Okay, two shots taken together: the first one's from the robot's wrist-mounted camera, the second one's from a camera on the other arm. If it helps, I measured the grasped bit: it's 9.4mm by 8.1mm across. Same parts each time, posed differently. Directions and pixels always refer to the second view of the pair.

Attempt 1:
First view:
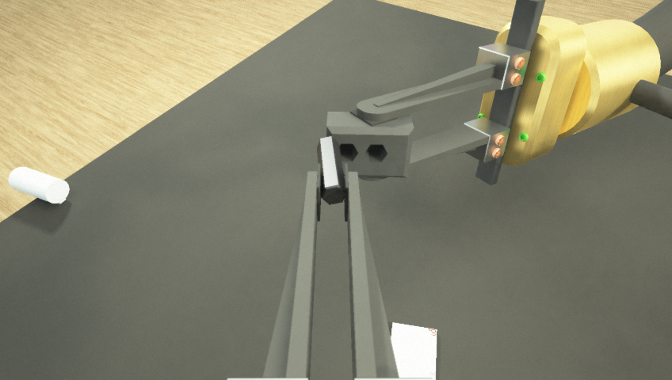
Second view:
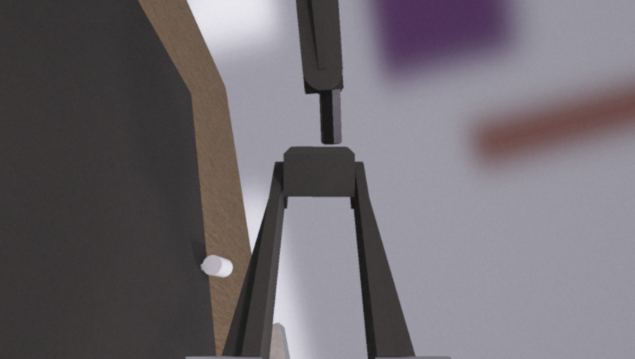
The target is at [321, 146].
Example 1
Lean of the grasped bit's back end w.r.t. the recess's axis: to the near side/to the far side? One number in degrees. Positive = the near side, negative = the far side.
6
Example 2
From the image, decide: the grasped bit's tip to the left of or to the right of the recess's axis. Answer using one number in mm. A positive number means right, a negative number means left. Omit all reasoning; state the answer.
4
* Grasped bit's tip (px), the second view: [331, 143]
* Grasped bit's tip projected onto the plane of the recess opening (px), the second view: [331, 146]

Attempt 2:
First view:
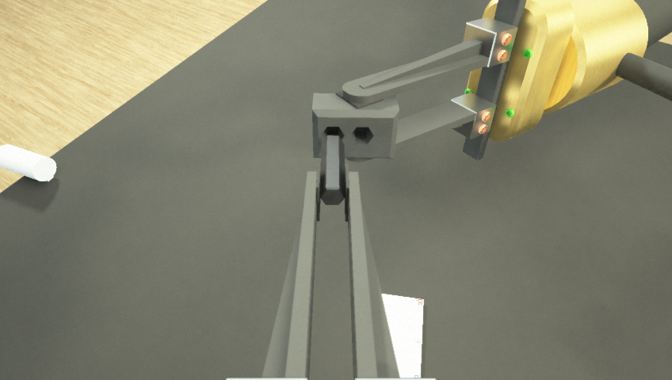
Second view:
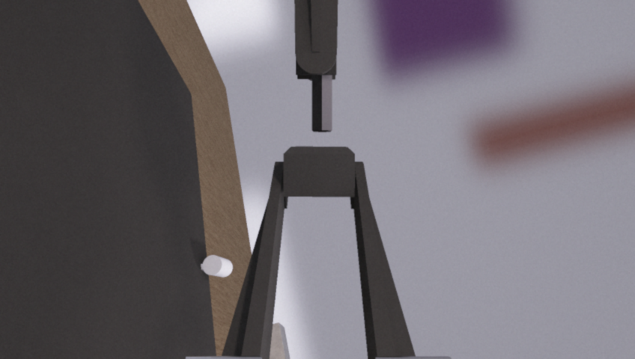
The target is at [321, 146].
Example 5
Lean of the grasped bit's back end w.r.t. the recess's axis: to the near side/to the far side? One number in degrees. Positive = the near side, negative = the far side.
0
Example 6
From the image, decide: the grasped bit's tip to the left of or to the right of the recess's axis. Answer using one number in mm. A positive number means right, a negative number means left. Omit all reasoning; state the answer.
0
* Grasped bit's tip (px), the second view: [321, 131]
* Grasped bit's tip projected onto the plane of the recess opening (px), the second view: [321, 146]

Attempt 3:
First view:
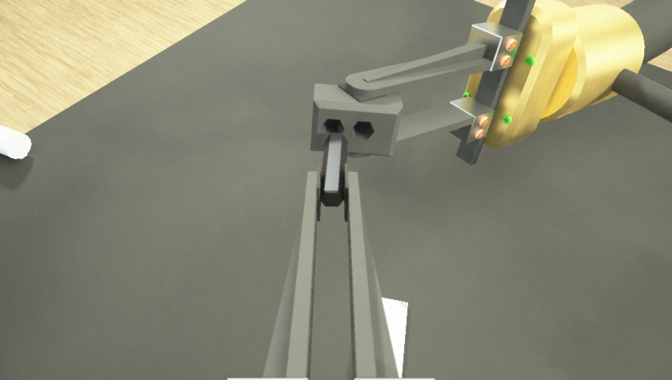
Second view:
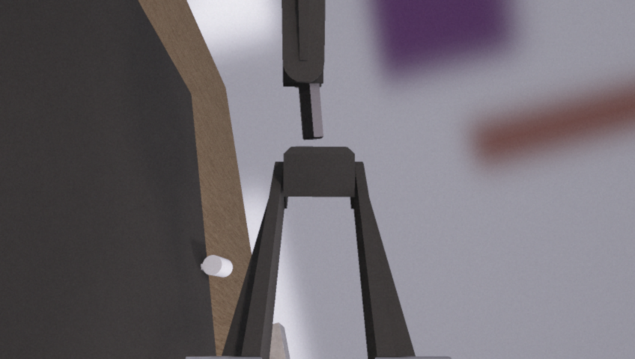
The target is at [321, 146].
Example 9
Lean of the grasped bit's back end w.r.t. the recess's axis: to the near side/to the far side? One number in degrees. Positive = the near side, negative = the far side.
-3
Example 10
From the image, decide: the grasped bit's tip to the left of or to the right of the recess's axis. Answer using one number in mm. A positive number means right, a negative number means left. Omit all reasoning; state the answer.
-4
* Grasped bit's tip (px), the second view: [313, 139]
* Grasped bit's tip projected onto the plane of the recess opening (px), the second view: [313, 146]

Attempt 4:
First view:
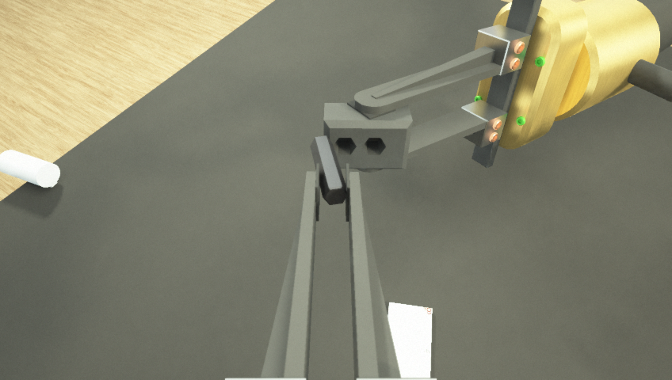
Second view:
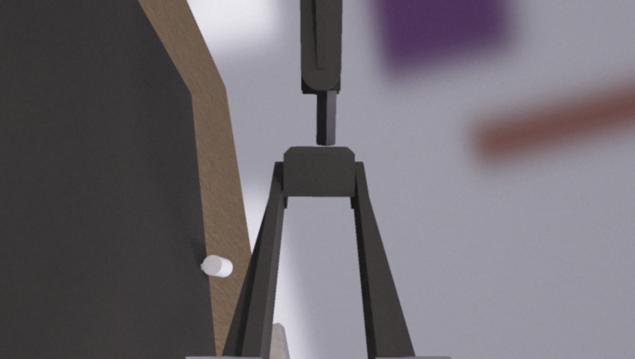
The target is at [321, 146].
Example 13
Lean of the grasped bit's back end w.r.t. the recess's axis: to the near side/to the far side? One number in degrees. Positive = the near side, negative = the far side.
10
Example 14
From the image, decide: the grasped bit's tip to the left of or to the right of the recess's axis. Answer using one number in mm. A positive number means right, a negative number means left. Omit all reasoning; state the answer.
2
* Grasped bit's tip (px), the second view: [325, 144]
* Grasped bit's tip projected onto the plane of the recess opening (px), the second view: [325, 146]

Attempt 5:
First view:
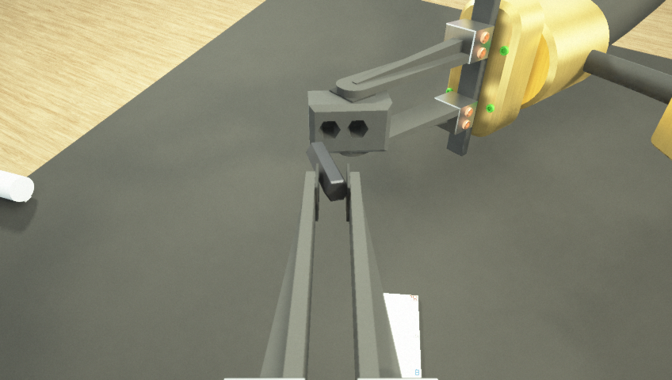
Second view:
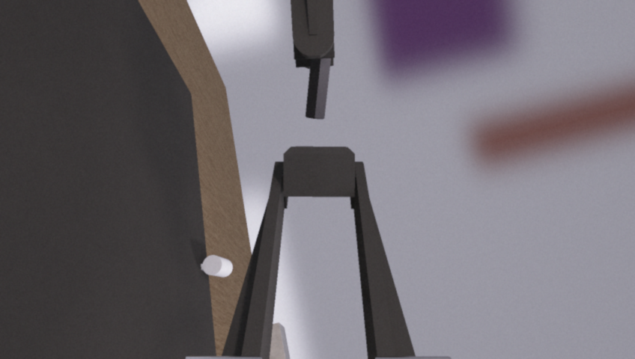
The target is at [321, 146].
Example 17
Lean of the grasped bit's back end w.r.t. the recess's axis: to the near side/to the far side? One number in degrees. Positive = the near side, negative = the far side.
10
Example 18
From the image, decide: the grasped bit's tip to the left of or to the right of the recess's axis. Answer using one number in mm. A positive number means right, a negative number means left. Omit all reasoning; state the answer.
-3
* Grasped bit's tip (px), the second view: [314, 118]
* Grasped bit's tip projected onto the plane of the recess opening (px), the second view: [314, 146]

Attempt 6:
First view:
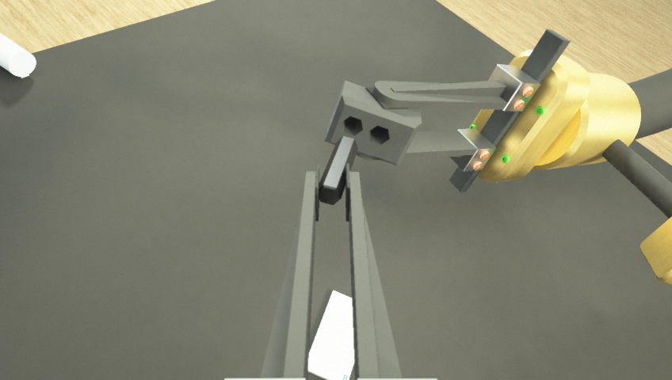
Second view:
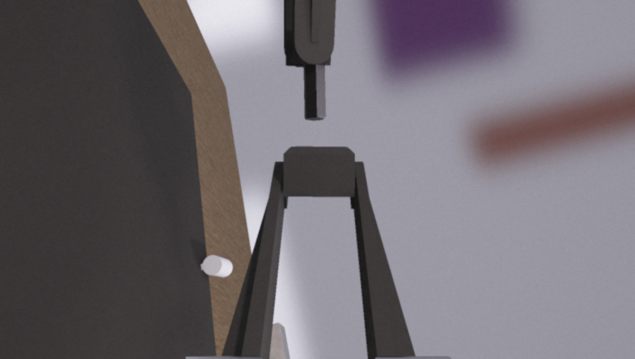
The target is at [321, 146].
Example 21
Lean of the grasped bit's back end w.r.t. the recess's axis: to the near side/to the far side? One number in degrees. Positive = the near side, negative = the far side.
-7
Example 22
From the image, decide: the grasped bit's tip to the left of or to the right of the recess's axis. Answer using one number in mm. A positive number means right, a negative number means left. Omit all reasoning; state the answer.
-3
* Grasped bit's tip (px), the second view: [315, 119]
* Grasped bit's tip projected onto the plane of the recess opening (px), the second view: [315, 146]
